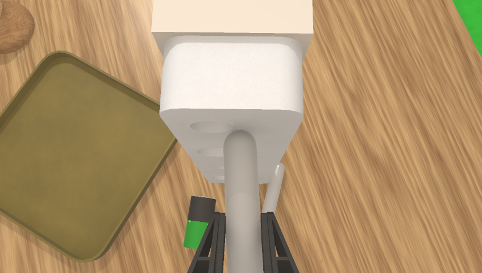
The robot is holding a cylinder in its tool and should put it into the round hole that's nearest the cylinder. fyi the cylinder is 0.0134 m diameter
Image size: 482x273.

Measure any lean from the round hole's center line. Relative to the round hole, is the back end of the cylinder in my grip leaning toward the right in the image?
Yes
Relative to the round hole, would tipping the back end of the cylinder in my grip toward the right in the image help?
No
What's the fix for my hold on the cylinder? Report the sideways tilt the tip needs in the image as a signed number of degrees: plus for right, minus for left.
3°
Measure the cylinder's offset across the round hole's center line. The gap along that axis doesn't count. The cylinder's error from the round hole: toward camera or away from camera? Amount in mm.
Away from camera, 3.4 mm.
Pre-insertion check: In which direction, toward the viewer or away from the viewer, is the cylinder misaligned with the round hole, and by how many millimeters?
Away from the viewer, 3.4 mm
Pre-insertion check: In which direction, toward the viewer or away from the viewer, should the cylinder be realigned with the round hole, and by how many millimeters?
Toward the viewer, 3.4 mm
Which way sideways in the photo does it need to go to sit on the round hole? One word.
left
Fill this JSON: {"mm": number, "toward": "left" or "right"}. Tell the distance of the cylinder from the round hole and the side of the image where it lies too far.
{"mm": 11.0, "toward": "right"}
